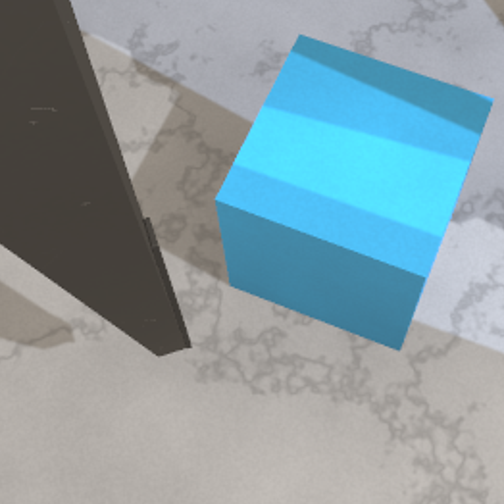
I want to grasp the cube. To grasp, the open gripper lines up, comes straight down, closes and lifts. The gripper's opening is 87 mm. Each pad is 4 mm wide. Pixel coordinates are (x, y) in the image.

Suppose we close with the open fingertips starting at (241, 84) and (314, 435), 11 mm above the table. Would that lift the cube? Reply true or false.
false
